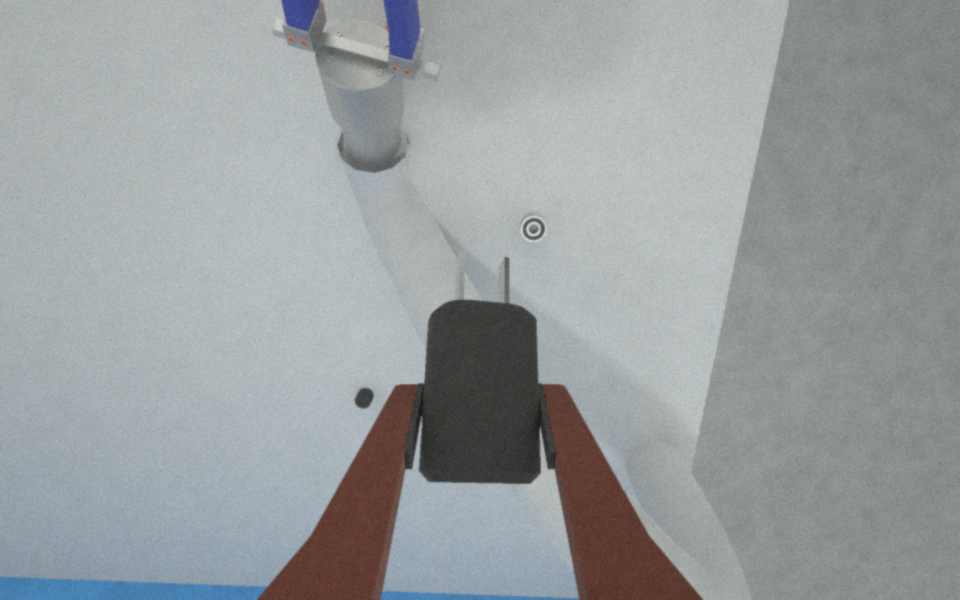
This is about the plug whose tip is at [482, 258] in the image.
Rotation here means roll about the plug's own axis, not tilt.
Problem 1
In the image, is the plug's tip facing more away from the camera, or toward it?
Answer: Away
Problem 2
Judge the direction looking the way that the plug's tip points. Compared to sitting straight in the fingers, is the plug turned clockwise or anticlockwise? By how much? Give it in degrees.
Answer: 13 degrees clockwise
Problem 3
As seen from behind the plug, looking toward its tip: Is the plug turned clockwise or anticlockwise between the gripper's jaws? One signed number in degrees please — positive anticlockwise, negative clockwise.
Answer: -13
